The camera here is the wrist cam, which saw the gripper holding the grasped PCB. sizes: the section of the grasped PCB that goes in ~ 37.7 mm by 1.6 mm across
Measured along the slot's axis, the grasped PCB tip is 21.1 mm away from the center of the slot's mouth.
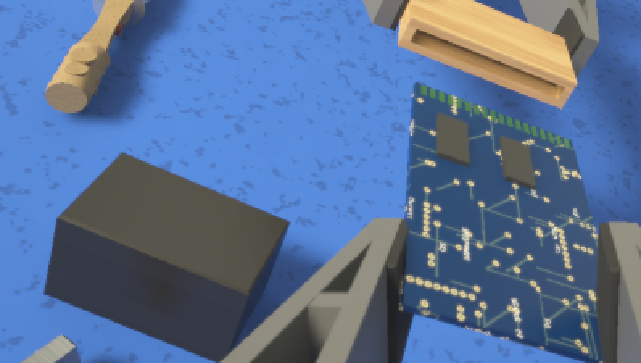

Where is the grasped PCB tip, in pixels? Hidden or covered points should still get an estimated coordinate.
(494, 114)
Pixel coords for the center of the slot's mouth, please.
(489, 65)
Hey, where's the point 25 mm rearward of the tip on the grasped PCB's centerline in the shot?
(503, 190)
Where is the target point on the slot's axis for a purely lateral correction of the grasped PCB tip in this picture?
(495, 115)
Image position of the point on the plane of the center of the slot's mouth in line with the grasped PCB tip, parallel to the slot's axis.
(488, 63)
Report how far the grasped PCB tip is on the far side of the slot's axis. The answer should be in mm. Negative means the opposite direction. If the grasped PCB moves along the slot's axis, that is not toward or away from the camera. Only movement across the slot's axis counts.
0
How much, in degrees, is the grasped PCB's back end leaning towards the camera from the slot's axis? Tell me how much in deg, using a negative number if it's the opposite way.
0
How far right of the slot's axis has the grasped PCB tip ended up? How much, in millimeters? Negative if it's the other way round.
0
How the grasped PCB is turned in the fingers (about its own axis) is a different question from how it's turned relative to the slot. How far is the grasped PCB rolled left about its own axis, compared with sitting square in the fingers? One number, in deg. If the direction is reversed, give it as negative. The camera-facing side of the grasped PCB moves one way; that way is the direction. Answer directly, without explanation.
-27
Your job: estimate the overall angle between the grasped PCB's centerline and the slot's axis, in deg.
0
